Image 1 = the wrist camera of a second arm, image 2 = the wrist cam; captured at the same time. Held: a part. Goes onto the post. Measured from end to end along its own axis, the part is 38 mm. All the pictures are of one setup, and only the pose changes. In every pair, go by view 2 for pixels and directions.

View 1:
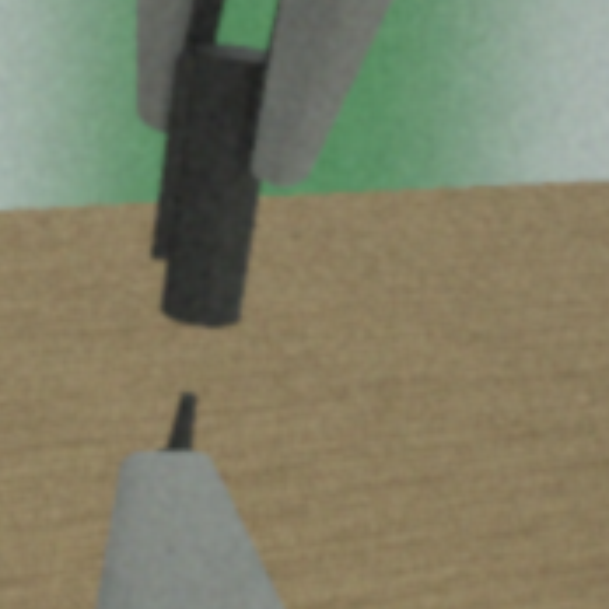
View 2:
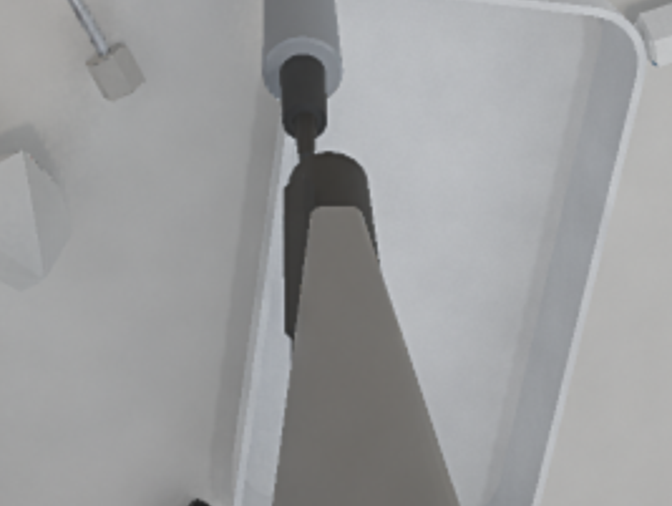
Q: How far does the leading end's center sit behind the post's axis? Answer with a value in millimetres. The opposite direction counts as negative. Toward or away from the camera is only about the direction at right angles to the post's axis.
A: -2.9
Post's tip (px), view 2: [306, 158]
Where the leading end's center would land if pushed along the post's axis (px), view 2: [324, 142]

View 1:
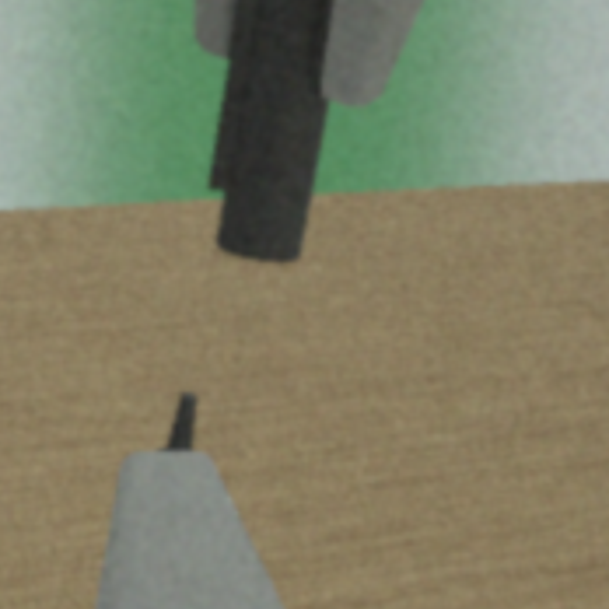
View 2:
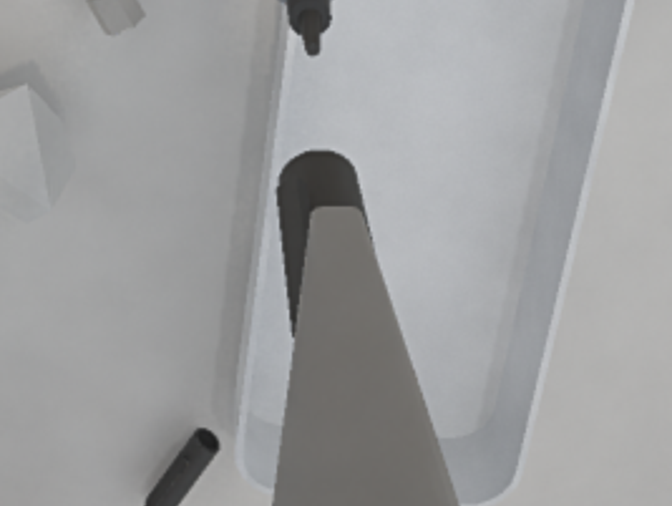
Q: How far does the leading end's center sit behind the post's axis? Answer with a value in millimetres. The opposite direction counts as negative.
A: 7.5
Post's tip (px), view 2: [312, 49]
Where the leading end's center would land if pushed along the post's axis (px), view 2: [309, 89]
